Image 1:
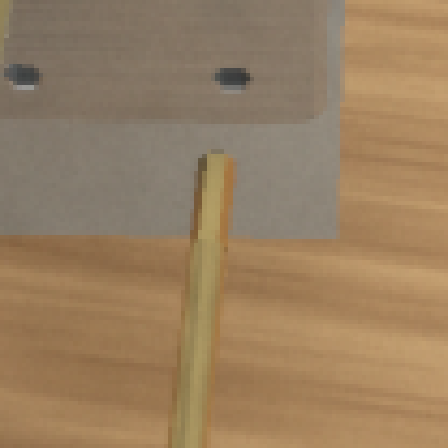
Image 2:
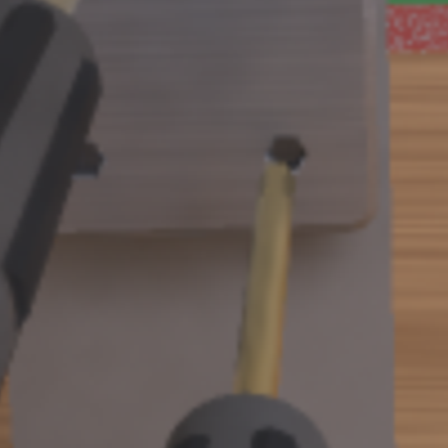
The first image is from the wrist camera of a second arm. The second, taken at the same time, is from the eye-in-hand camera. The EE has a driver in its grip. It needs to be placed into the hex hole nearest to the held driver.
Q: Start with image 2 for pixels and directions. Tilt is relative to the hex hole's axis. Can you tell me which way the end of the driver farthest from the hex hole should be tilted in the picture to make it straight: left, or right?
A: Right
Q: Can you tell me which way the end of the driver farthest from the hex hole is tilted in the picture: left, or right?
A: Left
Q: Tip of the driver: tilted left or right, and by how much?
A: Right by 2°
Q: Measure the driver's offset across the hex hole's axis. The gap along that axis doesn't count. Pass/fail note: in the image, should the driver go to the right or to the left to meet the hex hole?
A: To the right
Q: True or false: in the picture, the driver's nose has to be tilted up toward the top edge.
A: False
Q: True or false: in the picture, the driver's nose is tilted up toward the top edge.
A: True
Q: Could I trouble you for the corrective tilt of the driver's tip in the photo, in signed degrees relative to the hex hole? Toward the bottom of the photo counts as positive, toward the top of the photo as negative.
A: +6°
